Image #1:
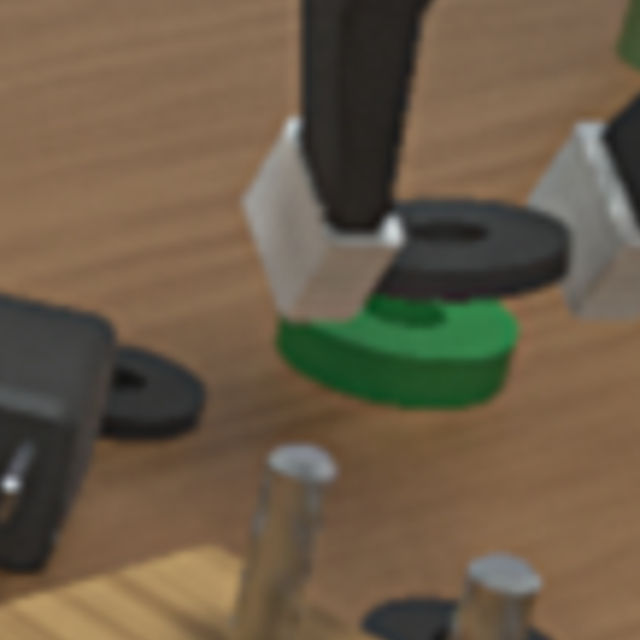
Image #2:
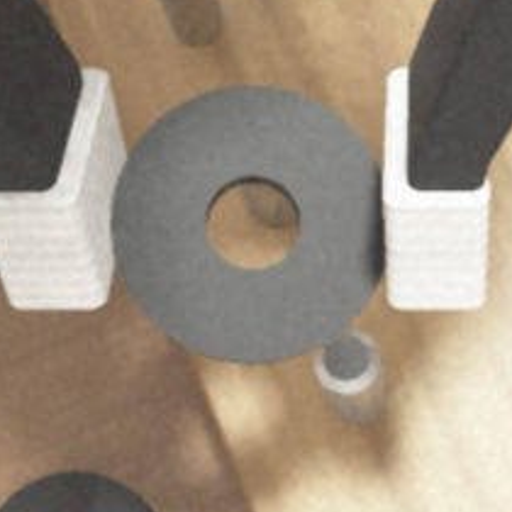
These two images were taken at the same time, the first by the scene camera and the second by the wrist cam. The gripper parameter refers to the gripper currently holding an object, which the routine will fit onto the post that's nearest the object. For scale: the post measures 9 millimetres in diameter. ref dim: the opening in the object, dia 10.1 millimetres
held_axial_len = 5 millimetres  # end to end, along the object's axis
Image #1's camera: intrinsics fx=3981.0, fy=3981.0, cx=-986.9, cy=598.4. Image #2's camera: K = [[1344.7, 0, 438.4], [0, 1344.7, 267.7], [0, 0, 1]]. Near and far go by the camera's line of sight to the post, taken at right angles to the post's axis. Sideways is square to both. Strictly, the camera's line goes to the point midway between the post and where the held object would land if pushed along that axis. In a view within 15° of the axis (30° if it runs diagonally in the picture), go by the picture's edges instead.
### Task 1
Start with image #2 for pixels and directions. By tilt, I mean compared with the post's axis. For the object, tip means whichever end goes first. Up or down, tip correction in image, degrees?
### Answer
Down 8°

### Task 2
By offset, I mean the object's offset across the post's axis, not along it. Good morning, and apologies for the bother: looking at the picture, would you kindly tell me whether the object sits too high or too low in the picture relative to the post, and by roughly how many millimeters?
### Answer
Too high, by 8.5 mm

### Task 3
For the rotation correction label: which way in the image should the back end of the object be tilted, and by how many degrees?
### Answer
Left, 8°

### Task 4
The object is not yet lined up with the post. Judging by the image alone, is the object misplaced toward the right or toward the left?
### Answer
Toward the left
